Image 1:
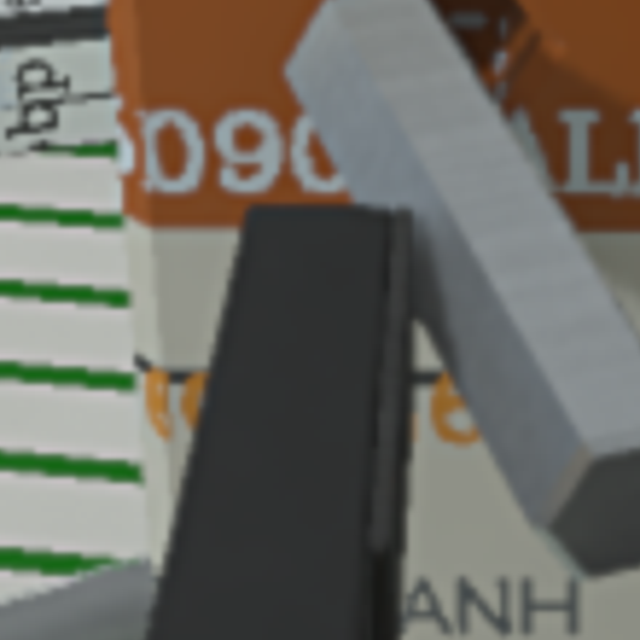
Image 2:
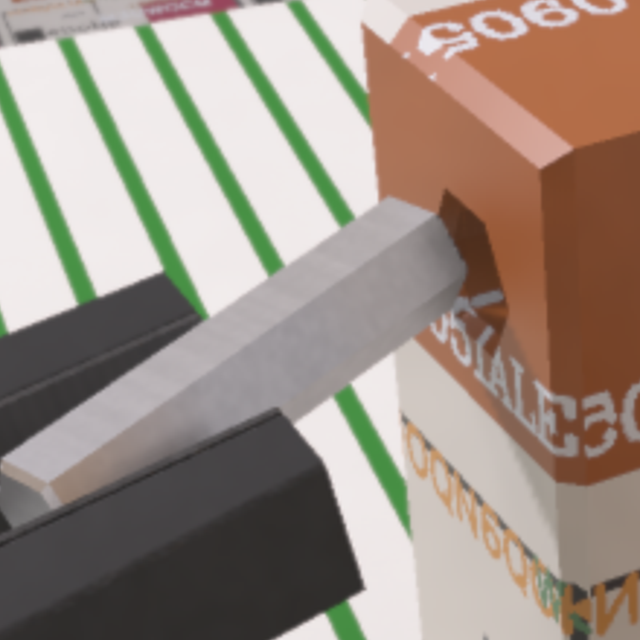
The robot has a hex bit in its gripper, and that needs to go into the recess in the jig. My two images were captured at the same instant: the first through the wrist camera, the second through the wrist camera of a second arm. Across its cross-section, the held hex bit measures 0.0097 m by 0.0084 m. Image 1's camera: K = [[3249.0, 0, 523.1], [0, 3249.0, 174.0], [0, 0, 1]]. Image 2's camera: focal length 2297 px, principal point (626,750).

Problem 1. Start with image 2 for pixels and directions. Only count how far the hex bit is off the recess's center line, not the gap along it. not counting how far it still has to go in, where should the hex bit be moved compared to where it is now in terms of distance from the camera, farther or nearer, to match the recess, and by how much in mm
nearer, 3 mm

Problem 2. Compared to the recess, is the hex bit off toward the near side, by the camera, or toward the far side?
Toward the far side, 3 mm.

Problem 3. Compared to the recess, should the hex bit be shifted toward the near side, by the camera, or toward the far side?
Toward the near side, 3 mm.

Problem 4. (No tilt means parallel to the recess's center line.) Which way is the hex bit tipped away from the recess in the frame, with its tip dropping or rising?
rising

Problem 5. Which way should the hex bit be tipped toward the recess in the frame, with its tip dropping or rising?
dropping

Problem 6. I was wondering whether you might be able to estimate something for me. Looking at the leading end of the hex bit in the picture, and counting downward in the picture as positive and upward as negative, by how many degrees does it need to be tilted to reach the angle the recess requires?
+16°

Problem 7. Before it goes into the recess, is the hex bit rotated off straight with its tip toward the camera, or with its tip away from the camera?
It's rotated with its tip away from the camera.

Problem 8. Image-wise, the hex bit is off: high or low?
High
